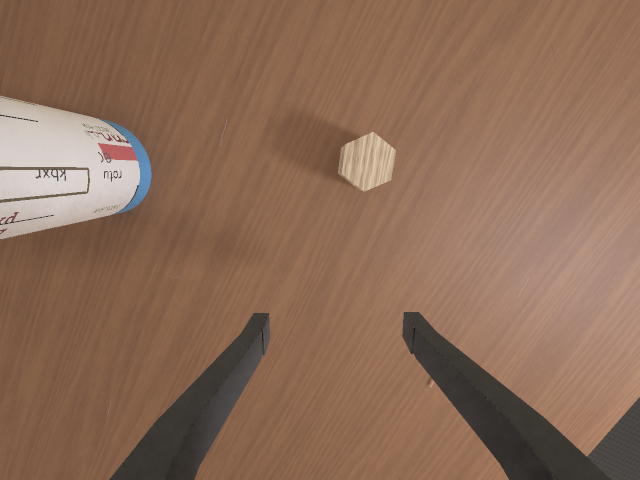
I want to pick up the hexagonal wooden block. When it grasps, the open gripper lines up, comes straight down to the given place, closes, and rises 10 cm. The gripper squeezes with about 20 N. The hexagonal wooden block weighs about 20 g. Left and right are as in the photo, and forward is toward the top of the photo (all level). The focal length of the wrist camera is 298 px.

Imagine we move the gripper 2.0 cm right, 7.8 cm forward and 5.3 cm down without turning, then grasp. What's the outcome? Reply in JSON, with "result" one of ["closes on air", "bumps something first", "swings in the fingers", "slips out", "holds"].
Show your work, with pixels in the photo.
Open fingertips: [306, 181] and [418, 181]
Their height above the table: 2.3 cm
Way in: clear.
The fingers overlap it by 1.4 cm from their tips.
Width at the pads: 3.1 cm
Once gripped, the pads press on it head-on.
Weight: about 20 g
Center of mass: [364, 162], 1.1 cm horizontally from the middle of where it's gripped
The pads can hold that.
Answer: {"result": "holds"}
